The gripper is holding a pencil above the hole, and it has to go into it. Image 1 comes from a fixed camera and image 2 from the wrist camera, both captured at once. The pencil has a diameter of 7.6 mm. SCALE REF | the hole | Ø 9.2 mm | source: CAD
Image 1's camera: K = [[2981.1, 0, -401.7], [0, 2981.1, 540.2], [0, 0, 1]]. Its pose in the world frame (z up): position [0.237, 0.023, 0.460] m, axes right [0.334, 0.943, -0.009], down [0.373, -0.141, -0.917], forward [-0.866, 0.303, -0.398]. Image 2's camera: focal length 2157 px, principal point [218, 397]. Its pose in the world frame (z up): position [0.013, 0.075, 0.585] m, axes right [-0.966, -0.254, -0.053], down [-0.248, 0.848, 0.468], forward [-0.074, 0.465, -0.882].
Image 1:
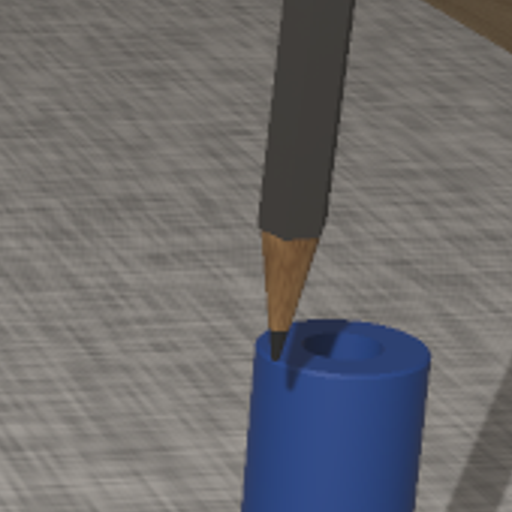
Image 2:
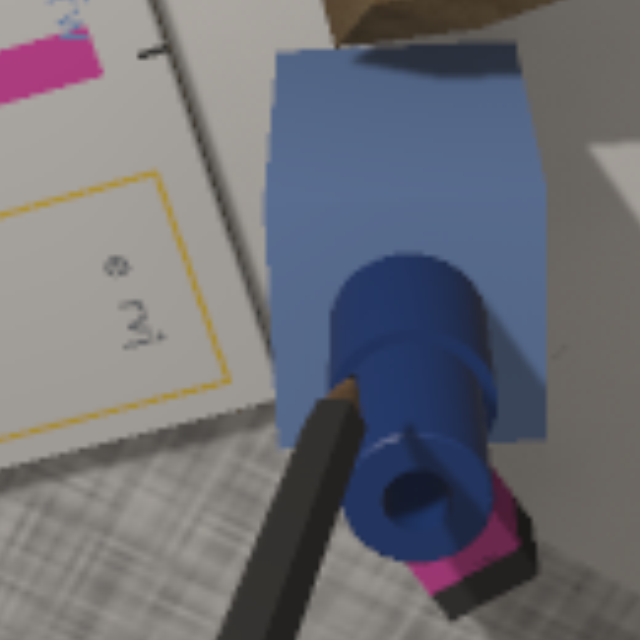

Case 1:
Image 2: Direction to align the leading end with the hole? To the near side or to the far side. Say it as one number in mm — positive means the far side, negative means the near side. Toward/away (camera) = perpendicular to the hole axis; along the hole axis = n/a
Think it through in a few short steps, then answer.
Image 2: leading end at [353, 375], hole at [417, 500]
Image 1: leading end at [275, 359], hole at [343, 346]
Let g be the gap along the axis, d the offset away from image 2's camera, and s the offset to the right in image 2
s ≈ -7.5 mm
In image 2 it looks -15.6 mm out along the axis: 0.51 g + 0.86 d + 0.02 s = -15.6
In image 1 it looks -2.0 mm out along the axis: 0.94 g + 0.26 d + 0.2 s = -2.0
Solving: g = 5.3 mm, d = -21.1 mm
Answer: 21.1
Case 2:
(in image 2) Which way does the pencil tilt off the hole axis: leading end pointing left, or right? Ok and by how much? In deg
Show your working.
Leading end at [353, 375]
50 mm back along its center line: [288, 552]
If it were straight, that would be at [354, 601]
The difference has a component of 64.0 px left
At about 9.87 px/mm, that's 64.0 / 9.87 = 6.5 mm
Its rear end leans asin(6.5 / 50) = 7° that way, so its leading end points right
Answer: right, 7 degrees
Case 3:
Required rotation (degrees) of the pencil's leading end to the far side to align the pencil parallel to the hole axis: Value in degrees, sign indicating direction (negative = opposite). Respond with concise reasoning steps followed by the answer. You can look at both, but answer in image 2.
Leading end at [353, 375]
50 mm back along its center line: [288, 552]
If it were straight, that would be at [354, 601]
The difference has a component of 47.2 px to the near side
At about 8.34 px/mm, that's 47.2 / 8.34 = 5.7 mm
Its rear end leans asin(5.7 / 50) = 7° that way, so its leading end points to the far side
Answer: -7
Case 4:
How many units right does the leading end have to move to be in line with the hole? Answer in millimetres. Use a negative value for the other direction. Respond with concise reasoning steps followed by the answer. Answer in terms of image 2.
Leading end at [353, 375], hole at [417, 500]
Gap along the axis ≈ 5.4 mm
Pushed straight in, it lands at [353, 355]
Its miss has a component of 59.6 px left
Scale that way ≈ 7.93 px/mm
Offset = 59.6 / 7.93 = 7.5 mm
Answer: 7.5
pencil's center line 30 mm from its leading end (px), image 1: [306, 102]
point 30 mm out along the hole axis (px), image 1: [367, 87]
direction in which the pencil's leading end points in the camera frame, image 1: [0.02, 0.84, 0.55]
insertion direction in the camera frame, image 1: [0.01, 0.92, 0.40]
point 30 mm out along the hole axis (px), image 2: [425, 632]
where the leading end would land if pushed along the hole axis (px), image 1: [271, 406]
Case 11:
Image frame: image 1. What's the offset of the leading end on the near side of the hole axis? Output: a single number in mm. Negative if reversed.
21.3
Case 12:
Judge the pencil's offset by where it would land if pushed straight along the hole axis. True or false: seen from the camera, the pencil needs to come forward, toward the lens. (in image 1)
False
